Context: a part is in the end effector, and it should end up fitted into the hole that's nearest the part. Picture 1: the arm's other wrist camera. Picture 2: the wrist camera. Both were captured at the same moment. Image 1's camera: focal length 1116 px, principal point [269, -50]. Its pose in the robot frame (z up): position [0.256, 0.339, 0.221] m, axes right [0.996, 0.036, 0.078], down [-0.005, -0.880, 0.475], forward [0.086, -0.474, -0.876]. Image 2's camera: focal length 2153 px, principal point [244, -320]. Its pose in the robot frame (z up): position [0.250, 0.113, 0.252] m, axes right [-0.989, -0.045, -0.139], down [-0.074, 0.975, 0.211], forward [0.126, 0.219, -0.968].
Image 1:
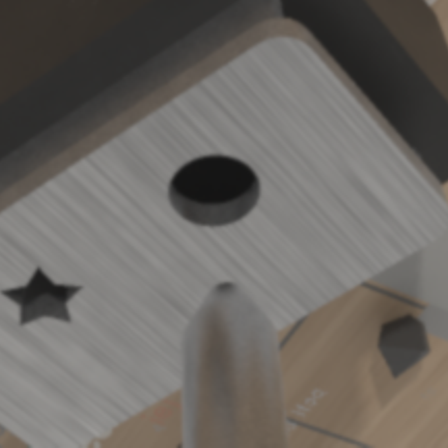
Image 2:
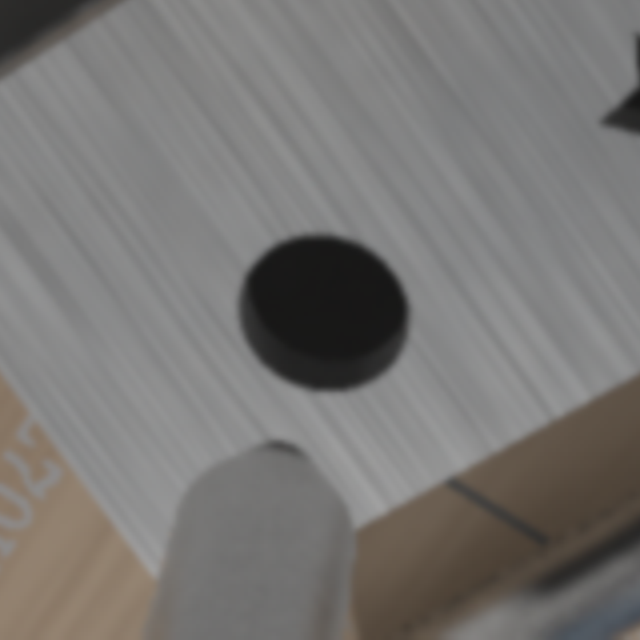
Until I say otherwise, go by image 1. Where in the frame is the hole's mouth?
[214, 191]
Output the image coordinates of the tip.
[226, 297]
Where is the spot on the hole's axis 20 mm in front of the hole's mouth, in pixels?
[218, 277]
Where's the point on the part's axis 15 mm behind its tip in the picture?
[231, 377]
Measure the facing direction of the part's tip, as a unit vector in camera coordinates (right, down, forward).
[-0.08, -0.48, 0.88]
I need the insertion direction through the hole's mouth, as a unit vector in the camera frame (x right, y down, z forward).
[-0.08, -0.48, 0.88]
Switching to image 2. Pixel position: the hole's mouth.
[323, 313]
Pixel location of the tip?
[278, 474]
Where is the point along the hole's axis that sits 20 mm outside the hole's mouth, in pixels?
[298, 434]
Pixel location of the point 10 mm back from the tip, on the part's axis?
[262, 549]
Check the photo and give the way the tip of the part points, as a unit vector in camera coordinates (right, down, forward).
[0.14, -0.21, 0.97]
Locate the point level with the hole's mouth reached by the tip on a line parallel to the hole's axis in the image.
[312, 319]
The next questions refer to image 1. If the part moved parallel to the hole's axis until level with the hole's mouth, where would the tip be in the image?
[220, 188]
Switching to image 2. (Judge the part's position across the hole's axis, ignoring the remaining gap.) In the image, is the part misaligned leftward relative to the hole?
Yes
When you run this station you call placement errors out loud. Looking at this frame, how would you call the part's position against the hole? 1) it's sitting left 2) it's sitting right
1
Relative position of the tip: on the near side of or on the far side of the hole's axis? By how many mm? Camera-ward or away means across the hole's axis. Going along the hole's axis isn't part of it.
1 mm to the far side
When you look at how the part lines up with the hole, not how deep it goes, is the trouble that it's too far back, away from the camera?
Yes
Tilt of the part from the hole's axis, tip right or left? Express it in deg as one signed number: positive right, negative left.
0
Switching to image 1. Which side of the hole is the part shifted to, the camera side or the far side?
The camera side, 1 mm.
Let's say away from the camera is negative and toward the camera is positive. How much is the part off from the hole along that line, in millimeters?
+1 mm
